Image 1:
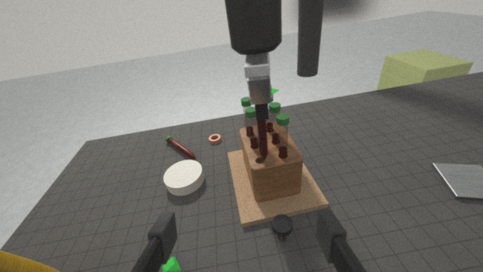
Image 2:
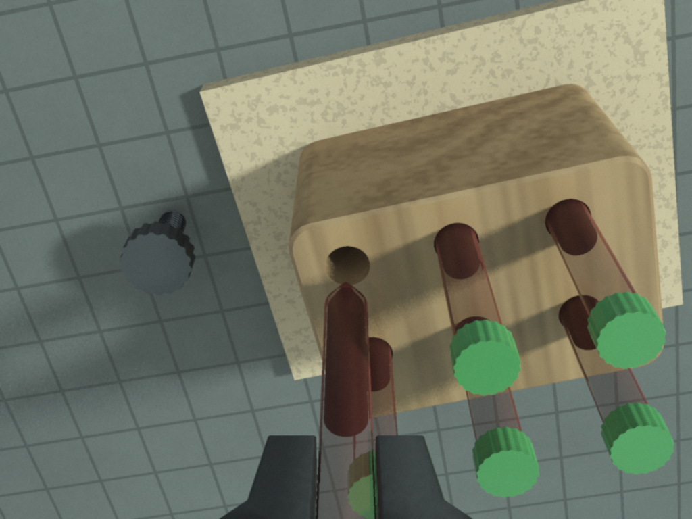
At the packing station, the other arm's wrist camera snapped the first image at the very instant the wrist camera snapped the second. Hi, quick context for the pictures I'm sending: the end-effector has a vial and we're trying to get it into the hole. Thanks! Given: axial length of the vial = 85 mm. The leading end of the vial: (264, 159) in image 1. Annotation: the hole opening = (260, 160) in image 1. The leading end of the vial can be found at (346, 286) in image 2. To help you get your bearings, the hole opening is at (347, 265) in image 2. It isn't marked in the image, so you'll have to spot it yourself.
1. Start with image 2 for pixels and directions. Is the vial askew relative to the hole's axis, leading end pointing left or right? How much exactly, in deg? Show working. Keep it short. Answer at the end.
Leading end at (346, 286)
50 mm back along its center line: (346, 430)
If it were straight, that would be at (346, 430)
The difference has a component of 0.0 px right
At about 5.72 px/mm, that's 0.0 / 5.72 = 0.0 mm
Its tail end leans asin(0.0 / 50) = 0° that way
Answer: 0°
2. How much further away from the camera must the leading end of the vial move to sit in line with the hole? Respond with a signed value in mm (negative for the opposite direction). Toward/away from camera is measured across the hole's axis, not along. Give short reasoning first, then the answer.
Image 2: leading end at (346, 286), hole at (347, 265)
Image 1: leading end at (264, 159), hole at (260, 160)
Let g be the gap along the axis, d the offset away from image 2's camera, and s the offset to the right in image 2
s ≈ -0.4 mm
In image 2 it looks 4.6 mm out along the axis: 0.48 g + 0.88 d = 4.6
In image 1 it looks 0.6 mm out along the axis: 0.74 g - 0.03 d + 0.67 s = 0.6
Solving: g = 1.4 mm, d = 4.5 mm
Answer: -4.5
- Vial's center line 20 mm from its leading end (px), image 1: (263, 144)
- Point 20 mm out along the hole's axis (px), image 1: (258, 145)
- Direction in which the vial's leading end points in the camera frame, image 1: [0.12, 0.80, 0.59]
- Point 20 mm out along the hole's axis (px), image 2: (347, 313)
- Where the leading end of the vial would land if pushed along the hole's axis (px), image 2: (346, 283)
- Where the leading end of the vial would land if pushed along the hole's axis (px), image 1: (264, 160)
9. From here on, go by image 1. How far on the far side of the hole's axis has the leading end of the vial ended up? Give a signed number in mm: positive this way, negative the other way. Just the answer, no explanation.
-0.6
